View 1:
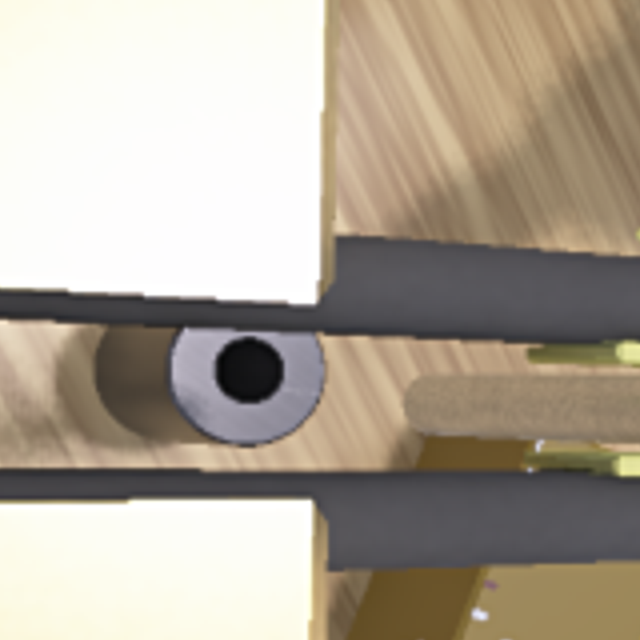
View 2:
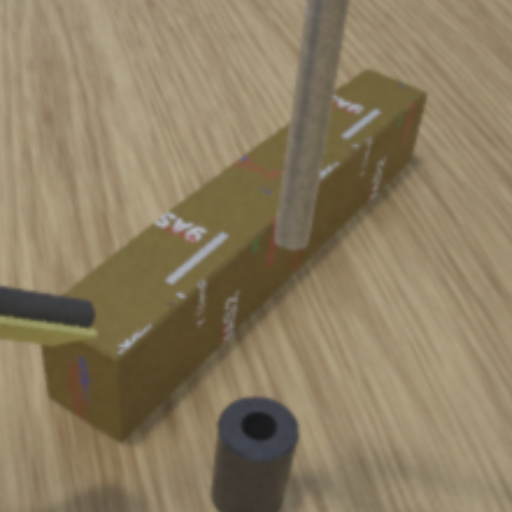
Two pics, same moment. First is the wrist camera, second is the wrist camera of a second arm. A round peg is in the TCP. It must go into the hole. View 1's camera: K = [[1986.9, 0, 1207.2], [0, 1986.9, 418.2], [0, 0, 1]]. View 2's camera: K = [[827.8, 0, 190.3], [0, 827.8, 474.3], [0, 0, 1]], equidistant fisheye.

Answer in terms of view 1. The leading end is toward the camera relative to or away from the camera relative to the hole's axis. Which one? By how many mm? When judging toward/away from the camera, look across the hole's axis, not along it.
0.0 mm
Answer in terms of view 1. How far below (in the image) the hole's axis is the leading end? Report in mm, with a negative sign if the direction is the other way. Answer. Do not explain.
2.6
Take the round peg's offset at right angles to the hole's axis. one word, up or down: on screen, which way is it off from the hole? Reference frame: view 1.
down
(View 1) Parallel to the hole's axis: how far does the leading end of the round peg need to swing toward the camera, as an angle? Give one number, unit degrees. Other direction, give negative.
0
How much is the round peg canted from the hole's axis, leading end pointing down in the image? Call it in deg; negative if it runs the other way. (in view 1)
0
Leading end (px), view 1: (433, 403)
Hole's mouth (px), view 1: (249, 370)
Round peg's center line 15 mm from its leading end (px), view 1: (525, 406)
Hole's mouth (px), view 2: (259, 426)
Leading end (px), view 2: (291, 238)
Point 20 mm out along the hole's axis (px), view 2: (273, 342)
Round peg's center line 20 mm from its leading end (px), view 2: (311, 111)
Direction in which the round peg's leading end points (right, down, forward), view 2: [-0.04, 0.57, 0.82]
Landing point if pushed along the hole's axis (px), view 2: (262, 414)
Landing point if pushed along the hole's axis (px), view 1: (249, 399)
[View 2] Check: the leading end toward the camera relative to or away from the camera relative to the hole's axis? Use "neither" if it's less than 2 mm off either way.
Away
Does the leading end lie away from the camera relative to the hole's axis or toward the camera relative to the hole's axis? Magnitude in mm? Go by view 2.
2.6 mm away
